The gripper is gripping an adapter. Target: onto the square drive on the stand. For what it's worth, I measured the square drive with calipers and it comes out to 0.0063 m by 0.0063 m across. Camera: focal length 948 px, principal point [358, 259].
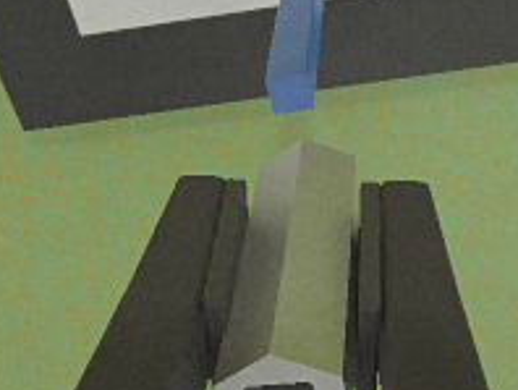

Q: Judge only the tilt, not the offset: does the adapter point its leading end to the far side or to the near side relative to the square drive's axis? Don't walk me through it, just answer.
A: far side
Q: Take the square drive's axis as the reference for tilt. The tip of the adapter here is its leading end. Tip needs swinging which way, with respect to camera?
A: Toward the camera.
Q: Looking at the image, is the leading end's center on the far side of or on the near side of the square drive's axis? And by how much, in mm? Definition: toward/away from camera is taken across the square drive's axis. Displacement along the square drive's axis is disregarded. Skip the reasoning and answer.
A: 1 mm to the near side
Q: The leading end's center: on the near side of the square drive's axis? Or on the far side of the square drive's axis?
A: near side
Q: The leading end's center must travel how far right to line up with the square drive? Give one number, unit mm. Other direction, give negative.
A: -5
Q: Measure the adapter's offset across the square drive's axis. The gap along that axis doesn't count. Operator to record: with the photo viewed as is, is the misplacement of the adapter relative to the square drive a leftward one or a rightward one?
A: Rightward
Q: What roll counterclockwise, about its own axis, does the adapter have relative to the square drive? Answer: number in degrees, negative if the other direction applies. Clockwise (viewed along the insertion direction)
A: -1
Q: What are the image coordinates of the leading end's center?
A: [312, 184]
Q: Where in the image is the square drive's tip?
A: [289, 94]
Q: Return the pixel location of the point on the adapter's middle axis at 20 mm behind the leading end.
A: [300, 279]
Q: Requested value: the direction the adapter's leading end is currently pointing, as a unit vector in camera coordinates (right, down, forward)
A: [0.03, -0.60, 0.80]
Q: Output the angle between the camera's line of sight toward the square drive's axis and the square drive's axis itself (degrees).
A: 29
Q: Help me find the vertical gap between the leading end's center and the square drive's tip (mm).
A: 26
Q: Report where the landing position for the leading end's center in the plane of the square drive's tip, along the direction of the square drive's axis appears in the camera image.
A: [320, 89]
